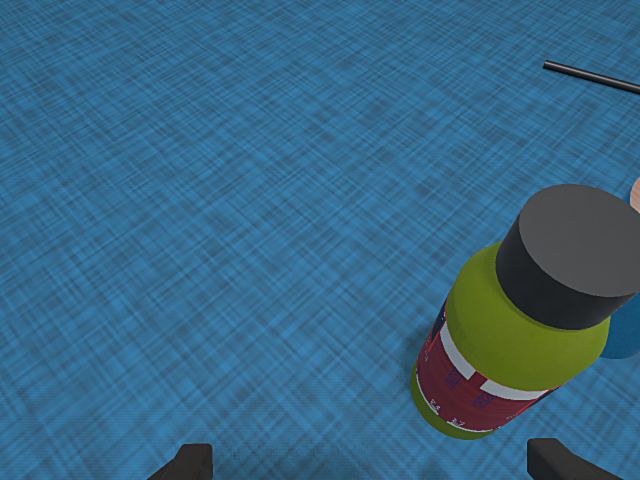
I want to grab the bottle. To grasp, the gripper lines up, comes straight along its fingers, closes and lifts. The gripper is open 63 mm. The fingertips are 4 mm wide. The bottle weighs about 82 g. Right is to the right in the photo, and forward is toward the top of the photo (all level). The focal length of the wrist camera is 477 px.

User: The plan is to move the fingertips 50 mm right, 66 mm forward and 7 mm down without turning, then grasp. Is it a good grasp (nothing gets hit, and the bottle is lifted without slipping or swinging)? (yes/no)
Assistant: yes

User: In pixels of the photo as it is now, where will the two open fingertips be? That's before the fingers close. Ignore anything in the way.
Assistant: (419, 216) and (636, 213)

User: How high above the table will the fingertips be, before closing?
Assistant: 81 mm

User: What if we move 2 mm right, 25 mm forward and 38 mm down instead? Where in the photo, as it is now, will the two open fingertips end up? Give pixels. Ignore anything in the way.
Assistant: (253, 387) and (464, 384)

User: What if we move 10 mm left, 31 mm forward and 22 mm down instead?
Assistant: (203, 351) and (433, 348)
